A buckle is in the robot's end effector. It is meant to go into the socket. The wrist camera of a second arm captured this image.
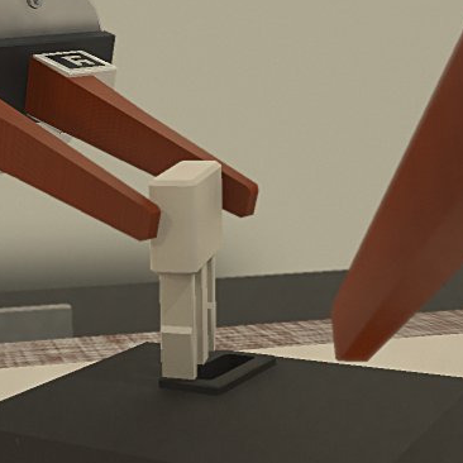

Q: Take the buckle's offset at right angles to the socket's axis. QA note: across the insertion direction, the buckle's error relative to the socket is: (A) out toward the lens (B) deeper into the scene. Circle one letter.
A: A
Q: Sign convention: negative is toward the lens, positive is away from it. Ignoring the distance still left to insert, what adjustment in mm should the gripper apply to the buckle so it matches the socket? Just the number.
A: 3
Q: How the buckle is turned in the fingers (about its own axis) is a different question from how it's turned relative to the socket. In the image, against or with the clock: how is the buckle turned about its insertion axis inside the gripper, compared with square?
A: against the clock
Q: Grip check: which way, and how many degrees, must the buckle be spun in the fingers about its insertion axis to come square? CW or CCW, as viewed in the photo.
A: CW 32°
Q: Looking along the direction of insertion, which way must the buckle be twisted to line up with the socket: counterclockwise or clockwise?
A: clockwise
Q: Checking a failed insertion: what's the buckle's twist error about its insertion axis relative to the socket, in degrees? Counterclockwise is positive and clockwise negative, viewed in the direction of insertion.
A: 13°
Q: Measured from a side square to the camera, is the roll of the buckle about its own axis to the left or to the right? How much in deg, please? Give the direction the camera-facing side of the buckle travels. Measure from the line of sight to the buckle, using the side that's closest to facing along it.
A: Left, 15°
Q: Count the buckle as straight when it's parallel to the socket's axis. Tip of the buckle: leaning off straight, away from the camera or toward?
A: Away
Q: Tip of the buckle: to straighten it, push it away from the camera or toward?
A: Toward
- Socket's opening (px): x=219, y=366
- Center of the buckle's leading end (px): x=189, y=362
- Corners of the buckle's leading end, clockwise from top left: x=185, y=345, x=216, y=348, x=194, y=379, x=161, y=376
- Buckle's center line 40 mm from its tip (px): x=186, y=188
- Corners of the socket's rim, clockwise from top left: x=179, y=376, x=226, y=353, x=257, y=356, x=211, y=380
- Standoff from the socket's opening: 2 mm
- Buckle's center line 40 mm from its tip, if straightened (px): x=187, y=185
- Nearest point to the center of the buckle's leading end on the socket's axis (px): x=219, y=358
